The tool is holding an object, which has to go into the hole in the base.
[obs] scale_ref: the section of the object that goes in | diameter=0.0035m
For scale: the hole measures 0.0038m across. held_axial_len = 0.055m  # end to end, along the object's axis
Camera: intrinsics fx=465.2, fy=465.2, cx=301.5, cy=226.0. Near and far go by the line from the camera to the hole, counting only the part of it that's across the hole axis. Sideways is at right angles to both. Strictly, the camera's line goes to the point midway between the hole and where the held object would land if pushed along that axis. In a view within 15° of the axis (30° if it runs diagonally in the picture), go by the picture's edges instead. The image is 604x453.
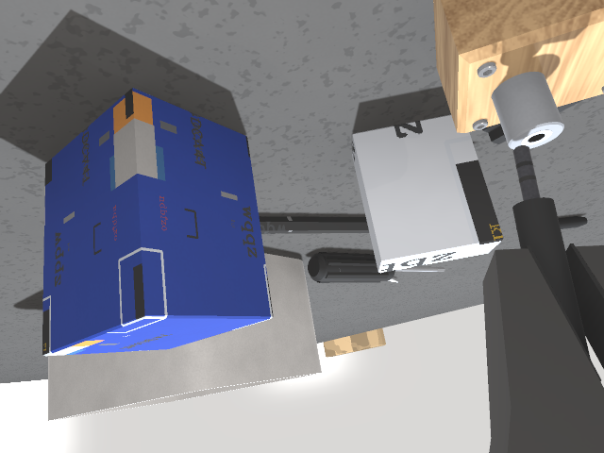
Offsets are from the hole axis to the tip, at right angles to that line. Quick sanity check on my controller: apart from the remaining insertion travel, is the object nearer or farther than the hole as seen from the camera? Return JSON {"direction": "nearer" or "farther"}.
{"direction": "nearer"}
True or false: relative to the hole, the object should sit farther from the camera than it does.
True
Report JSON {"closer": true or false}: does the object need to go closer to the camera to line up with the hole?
{"closer": false}
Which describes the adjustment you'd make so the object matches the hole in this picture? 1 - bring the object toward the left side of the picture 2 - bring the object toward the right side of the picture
2
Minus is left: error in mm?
-4 mm
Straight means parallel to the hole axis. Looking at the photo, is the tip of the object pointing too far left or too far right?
It's pointing too far right.
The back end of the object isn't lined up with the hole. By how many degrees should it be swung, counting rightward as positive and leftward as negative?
+6°
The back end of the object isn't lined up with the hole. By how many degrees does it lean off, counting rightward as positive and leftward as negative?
-6°
